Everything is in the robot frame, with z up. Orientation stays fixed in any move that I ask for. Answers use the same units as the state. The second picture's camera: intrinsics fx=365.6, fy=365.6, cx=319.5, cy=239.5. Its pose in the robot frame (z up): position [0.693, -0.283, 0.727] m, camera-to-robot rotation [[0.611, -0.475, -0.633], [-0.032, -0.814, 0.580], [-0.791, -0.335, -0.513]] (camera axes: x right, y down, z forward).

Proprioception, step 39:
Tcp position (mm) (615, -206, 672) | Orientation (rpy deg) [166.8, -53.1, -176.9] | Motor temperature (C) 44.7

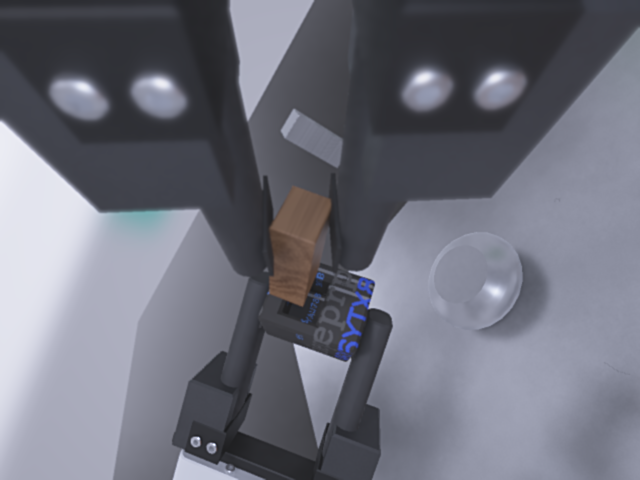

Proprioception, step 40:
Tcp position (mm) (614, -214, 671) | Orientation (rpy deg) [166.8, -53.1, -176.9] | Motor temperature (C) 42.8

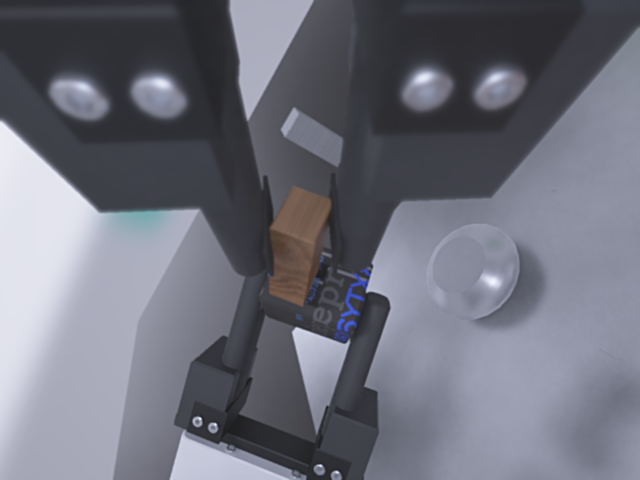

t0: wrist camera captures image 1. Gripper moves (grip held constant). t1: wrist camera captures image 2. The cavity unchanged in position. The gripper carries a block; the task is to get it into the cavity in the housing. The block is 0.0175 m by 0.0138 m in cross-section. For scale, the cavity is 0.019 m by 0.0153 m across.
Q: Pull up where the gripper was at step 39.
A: (615, -206, 672)

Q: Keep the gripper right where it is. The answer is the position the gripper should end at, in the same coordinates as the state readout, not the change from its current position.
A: (614, -214, 671)

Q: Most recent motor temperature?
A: 42.8 C
